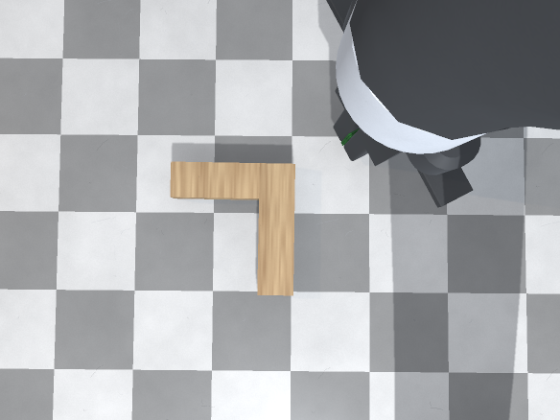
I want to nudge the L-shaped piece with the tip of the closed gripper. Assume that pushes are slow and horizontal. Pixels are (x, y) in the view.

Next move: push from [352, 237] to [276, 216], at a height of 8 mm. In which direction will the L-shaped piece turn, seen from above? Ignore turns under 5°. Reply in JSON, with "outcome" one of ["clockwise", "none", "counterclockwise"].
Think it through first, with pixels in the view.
In the view, it goes mostly left.
The center of mass is at [251, 209].
The push's line passes through the center of mass.
Pushing left, through the center of mass, slides it with almost no turn.
Answer: {"outcome": "none"}
